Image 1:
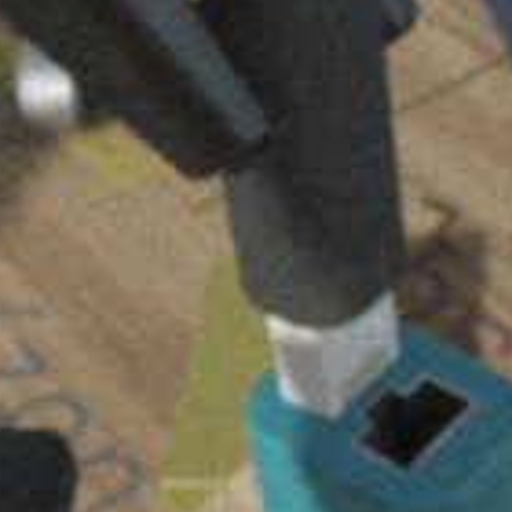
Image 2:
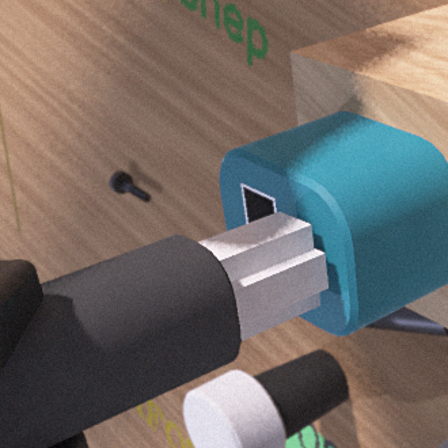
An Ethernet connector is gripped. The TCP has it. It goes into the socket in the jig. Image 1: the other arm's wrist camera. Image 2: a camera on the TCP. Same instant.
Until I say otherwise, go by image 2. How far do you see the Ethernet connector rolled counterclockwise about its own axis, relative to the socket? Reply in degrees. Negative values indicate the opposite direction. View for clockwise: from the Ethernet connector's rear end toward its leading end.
+2
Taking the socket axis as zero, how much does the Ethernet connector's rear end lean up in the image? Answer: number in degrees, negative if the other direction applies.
+1
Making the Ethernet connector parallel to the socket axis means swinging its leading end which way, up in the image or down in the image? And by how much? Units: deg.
Up, 1°
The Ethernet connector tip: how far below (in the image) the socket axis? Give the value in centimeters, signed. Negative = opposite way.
+0.51
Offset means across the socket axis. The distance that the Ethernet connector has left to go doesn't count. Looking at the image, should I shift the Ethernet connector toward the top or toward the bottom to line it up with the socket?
Shift it toward the top of the image.
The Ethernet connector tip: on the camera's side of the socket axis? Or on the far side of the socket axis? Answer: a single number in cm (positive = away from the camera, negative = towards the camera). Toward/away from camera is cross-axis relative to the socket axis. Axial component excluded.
-0.87
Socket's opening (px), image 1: (415,422)
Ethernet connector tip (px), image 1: (341,376)
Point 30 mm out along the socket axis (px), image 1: (397,205)
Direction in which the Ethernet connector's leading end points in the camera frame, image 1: [0.01, 0.74, 0.67]
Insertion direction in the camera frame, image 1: [-0.01, 0.75, 0.66]
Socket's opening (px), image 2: (263,232)
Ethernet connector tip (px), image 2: (301,258)
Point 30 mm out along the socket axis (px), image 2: (66,314)
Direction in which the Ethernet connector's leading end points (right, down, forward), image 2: [0.72, -0.39, 0.58]
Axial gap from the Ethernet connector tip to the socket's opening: 0.12 cm
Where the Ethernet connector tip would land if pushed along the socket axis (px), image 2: (308,255)
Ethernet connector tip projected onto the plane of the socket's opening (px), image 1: (342,384)
